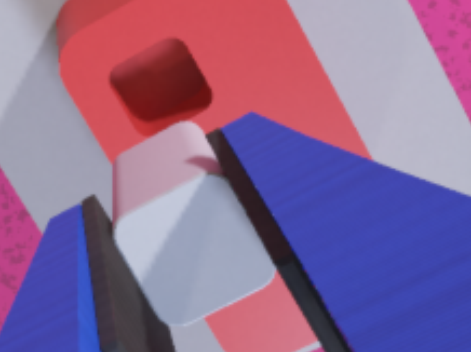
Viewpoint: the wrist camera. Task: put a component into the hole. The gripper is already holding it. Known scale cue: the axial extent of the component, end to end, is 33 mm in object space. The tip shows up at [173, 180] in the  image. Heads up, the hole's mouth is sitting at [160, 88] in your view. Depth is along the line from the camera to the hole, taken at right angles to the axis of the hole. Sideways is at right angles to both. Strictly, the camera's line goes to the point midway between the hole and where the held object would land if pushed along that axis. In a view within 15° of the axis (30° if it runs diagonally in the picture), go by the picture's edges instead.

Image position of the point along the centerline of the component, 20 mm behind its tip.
[184, 218]
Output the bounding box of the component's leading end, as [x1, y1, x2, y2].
[105, 114, 242, 245]
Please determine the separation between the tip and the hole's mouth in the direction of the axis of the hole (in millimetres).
35
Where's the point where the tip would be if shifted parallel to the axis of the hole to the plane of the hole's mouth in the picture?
[147, 111]
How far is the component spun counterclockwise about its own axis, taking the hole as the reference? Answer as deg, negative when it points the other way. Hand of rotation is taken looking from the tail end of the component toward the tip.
0
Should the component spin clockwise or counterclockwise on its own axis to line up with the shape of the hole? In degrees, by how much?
0 deg
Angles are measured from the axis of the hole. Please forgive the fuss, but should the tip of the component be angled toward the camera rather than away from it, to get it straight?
Yes
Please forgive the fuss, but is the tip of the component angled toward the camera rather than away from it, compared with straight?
No
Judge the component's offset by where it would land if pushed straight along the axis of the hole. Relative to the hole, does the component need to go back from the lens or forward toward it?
Forward toward the lens, 3 mm.
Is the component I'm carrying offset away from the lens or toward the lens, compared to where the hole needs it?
It's offset away from the lens.
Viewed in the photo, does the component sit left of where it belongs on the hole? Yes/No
Yes
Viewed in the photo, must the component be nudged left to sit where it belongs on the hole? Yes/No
No
